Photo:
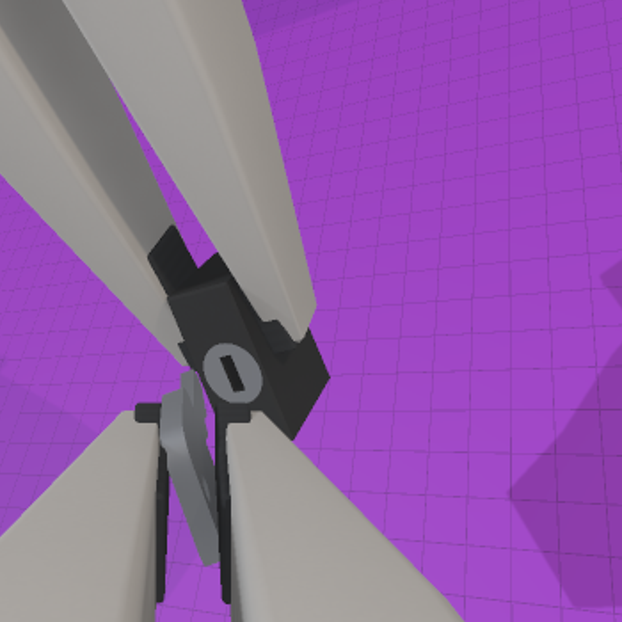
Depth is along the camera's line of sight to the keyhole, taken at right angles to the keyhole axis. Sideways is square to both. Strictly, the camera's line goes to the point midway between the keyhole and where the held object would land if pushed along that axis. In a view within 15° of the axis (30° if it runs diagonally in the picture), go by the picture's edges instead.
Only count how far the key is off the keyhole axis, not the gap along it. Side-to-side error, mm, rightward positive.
-4.7 mm

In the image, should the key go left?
No

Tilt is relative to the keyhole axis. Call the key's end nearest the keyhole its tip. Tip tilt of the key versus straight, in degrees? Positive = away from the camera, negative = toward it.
+24°

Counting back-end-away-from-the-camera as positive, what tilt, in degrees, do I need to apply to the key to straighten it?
24 degrees

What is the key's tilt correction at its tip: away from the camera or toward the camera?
The tip needs 24° toward the camera.

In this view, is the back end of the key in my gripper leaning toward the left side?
No

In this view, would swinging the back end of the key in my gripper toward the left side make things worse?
No

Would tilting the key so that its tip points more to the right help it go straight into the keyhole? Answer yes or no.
yes

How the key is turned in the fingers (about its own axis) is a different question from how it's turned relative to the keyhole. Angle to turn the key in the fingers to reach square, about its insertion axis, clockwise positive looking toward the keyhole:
+20°

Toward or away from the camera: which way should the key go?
Away from the camera

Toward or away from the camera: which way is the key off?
Toward the camera
